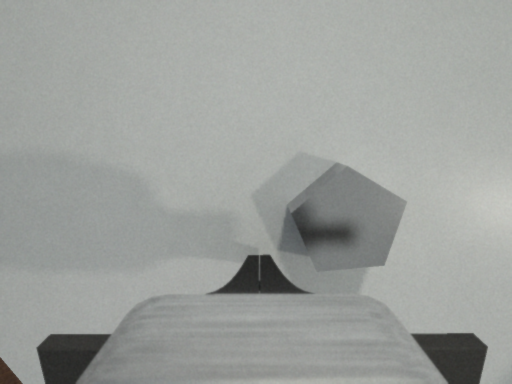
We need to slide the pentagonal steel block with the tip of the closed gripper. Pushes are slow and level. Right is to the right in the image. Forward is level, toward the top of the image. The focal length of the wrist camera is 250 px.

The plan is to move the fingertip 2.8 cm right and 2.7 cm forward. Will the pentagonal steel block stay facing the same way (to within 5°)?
No.

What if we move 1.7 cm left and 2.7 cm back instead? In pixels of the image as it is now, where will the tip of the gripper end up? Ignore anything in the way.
[228, 305]

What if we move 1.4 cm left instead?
[234, 261]

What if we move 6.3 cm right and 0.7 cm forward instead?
[379, 248]
